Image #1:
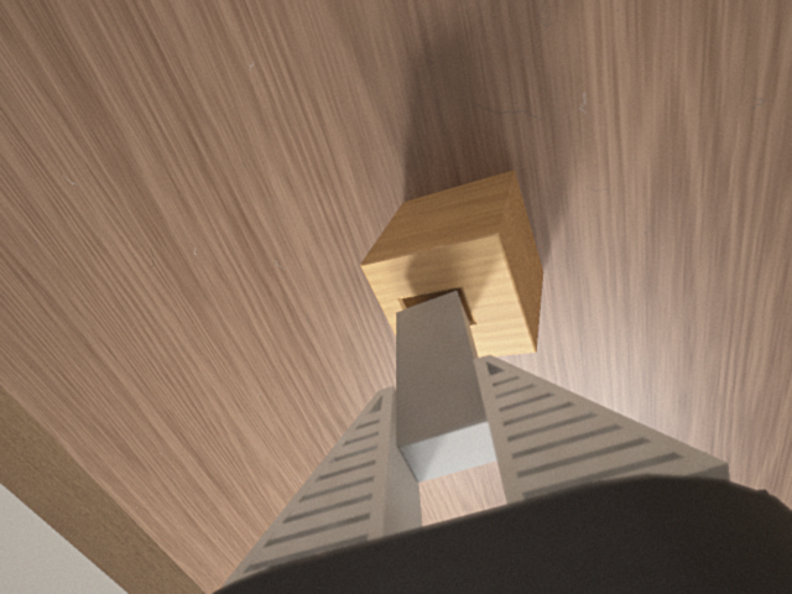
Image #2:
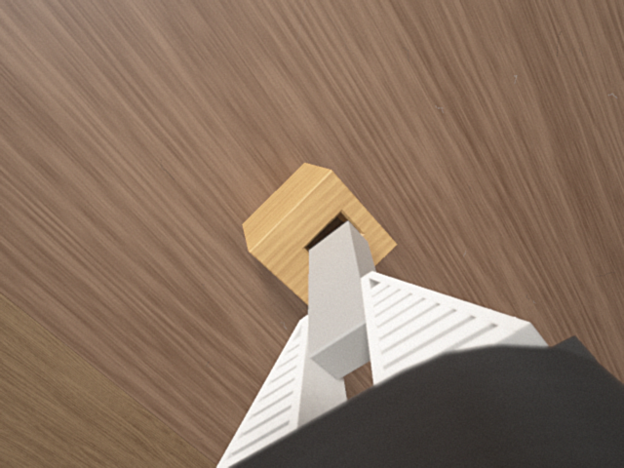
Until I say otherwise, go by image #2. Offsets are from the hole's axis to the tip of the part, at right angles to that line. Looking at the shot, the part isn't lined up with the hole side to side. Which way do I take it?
Left
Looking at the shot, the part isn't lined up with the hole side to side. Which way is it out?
Right
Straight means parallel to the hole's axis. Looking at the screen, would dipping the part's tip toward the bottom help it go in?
Yes
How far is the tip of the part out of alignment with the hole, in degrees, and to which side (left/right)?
13 degrees, right
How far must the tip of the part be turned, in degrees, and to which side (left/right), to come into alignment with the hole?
13 degrees, left
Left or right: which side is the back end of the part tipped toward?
Left
